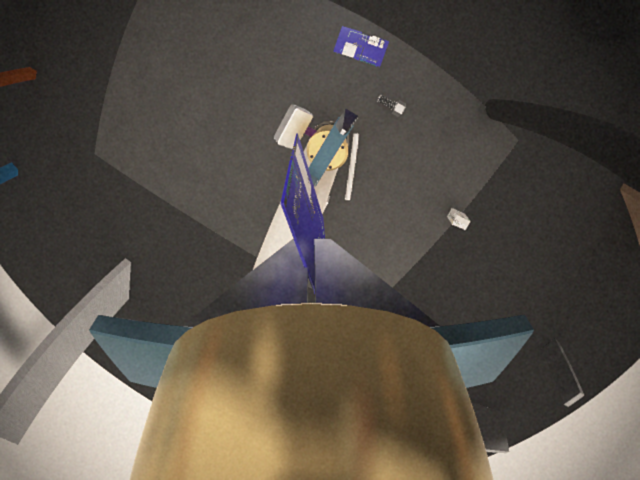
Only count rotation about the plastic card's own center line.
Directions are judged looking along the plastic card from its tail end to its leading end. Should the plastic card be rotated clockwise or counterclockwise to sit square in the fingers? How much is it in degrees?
clockwise, 16 degrees
